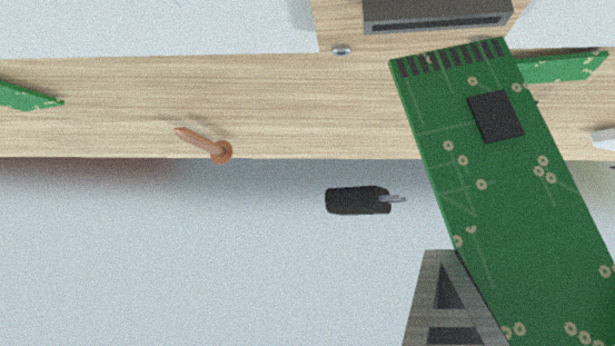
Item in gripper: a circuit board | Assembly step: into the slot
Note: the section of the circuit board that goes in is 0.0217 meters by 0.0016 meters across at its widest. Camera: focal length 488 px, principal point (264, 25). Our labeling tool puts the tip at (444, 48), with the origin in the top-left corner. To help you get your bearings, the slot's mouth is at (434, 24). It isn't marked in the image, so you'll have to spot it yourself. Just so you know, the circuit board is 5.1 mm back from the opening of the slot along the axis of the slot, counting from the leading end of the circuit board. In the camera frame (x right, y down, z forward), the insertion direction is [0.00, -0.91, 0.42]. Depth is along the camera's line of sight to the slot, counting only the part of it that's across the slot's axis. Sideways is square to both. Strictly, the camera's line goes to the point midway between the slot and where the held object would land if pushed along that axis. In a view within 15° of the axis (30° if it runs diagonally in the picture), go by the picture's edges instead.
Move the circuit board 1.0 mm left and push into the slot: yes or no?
No. Tilt the circuit board's back end 12 degrees left, pivoting on its tip. Twist it 8 degrees counterclockwise, as seen from its back end. Then make that move, and slide it straight in.
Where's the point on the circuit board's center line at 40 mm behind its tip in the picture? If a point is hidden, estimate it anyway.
(548, 292)
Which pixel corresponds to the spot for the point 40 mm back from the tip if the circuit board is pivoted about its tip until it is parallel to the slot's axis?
(486, 298)
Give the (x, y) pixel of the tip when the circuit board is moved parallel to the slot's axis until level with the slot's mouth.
(440, 23)
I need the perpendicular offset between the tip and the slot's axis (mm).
1.0 mm
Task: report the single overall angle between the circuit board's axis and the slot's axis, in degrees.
12 degrees
